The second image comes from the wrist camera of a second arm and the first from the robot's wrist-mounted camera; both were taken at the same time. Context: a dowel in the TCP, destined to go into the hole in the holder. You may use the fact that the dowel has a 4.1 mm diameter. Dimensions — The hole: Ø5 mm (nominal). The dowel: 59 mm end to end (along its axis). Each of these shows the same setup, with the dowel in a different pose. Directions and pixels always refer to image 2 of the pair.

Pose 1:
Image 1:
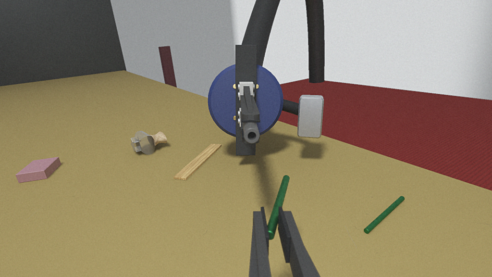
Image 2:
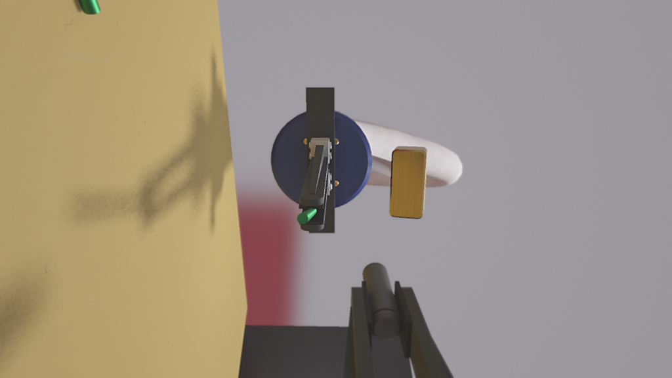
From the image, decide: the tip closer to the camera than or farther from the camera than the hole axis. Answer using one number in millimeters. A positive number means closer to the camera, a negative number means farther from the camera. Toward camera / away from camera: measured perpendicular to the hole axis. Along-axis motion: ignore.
21

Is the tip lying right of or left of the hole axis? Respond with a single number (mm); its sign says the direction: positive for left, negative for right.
25

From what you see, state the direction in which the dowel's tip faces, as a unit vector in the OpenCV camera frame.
[0.00, -0.01, -1.00]

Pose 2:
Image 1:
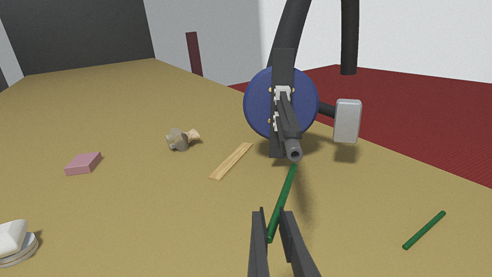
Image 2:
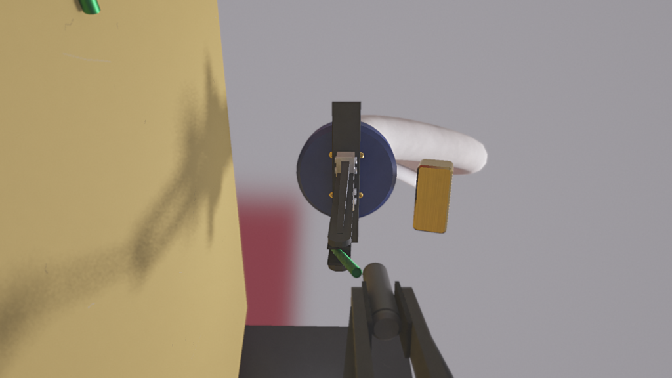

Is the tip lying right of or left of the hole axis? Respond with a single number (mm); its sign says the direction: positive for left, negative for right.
6

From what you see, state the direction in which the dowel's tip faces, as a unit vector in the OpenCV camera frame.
[0.14, -0.01, -0.99]

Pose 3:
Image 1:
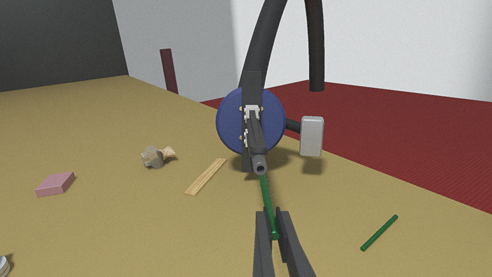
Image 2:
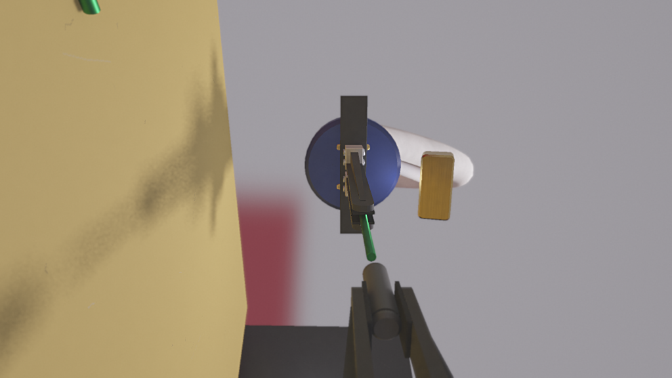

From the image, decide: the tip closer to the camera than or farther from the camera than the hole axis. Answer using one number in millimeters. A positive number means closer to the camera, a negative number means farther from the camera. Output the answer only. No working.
0

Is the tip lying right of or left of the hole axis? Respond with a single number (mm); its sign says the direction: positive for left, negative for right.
0

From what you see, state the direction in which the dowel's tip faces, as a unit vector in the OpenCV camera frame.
[0.00, 0.26, -0.96]
